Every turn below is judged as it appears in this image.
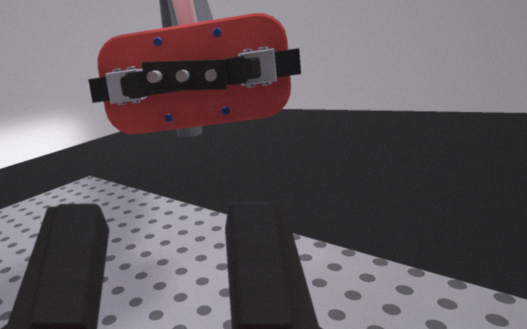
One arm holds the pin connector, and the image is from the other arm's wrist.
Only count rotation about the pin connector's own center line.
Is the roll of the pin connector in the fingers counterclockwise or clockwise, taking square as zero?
Clockwise
